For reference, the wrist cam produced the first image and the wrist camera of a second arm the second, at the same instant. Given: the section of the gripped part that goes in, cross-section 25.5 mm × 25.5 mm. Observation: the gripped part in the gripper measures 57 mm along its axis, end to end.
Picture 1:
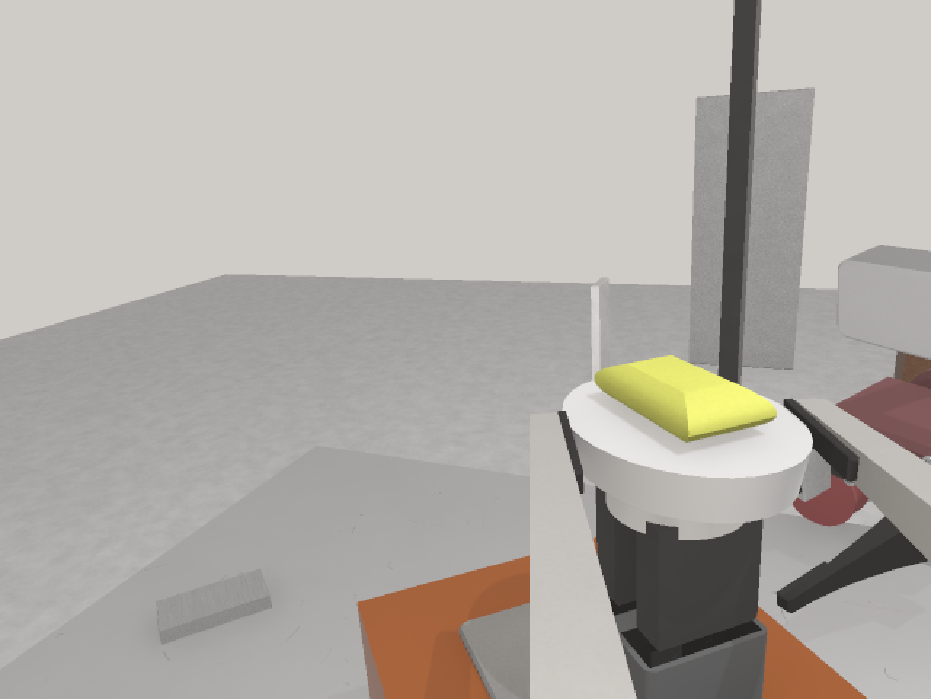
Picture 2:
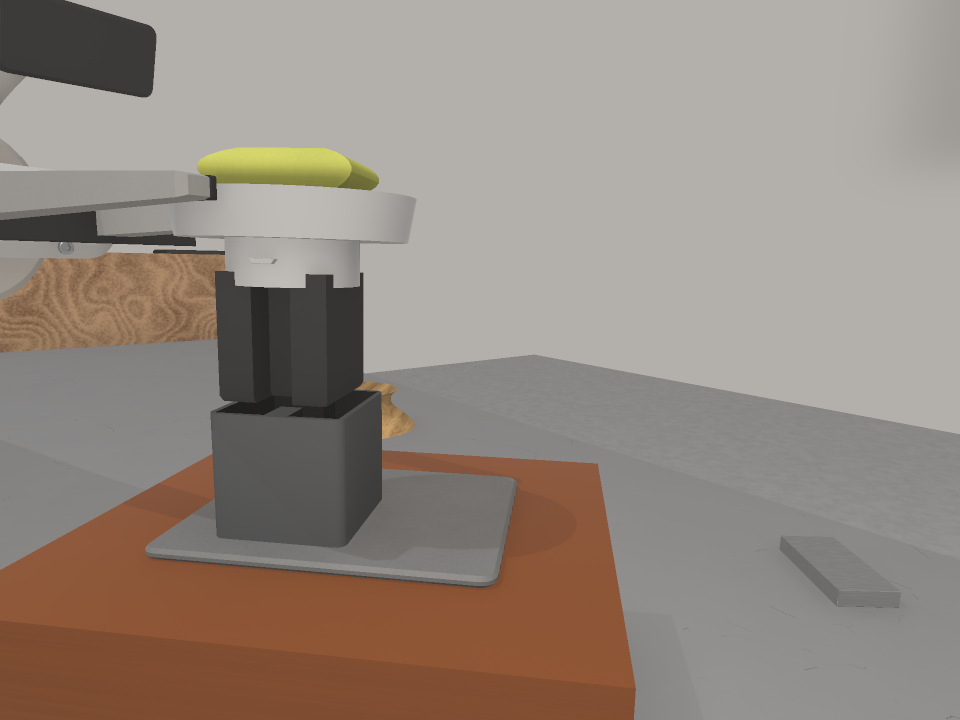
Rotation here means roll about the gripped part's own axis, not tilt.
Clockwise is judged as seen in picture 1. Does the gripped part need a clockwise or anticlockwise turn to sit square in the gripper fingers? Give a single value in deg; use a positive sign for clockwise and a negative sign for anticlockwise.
20.6

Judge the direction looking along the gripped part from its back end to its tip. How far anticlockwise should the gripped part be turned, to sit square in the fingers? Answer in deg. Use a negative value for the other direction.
-20.6
